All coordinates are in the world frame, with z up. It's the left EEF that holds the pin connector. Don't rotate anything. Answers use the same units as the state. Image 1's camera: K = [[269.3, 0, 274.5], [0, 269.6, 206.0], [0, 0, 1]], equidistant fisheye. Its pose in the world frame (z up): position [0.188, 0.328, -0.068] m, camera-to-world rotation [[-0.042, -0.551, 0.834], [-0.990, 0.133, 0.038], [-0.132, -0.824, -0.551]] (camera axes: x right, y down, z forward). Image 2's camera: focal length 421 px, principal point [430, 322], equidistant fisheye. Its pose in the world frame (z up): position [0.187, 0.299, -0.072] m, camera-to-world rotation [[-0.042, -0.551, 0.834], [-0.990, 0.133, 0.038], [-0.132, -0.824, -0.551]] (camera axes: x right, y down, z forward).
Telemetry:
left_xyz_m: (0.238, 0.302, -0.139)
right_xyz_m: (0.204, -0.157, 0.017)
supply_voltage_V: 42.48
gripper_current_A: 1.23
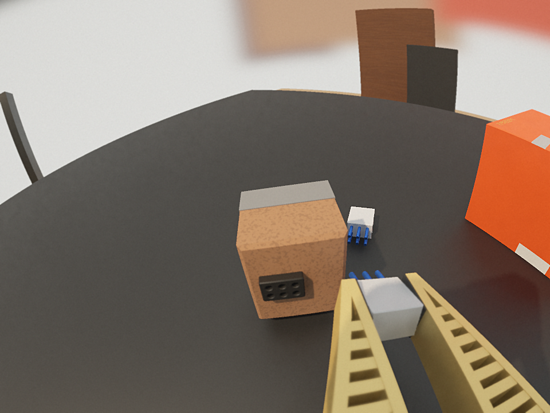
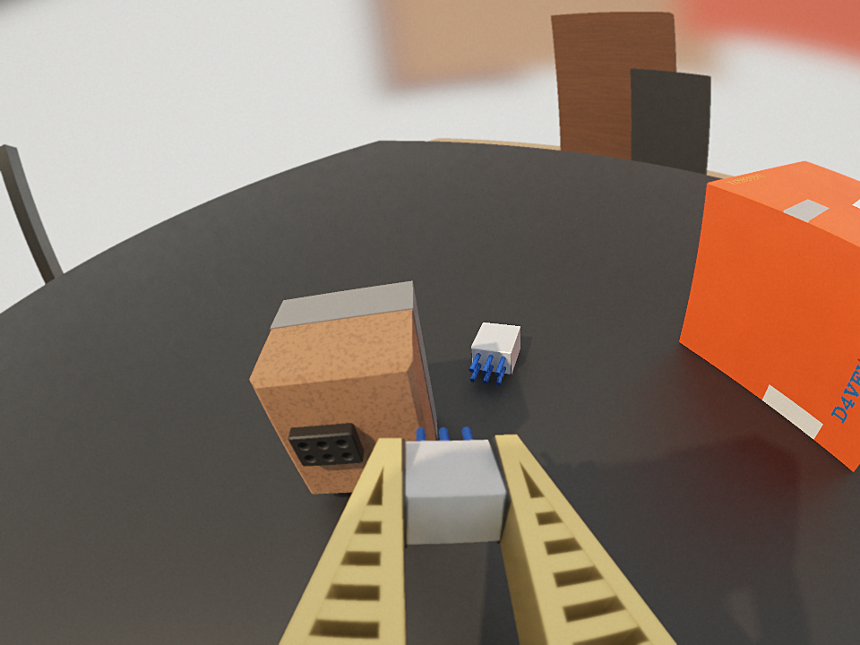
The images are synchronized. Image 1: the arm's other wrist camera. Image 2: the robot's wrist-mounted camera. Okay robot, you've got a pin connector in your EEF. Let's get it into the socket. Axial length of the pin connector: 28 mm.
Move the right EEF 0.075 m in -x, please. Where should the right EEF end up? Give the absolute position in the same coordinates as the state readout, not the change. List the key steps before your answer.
Now at (0.204, -0.157, 0.017)
Move by (-0.075, 0.000, 0.000)
x: 0.204 - 0.075 = 0.129
y: -0.157 + 0.000 = -0.157
z: 0.017 + 0.000 = 0.017
Answer: (0.129, -0.157, 0.017)
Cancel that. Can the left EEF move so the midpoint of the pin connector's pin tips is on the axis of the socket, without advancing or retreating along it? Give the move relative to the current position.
(0.000, 0.030, -0.005)
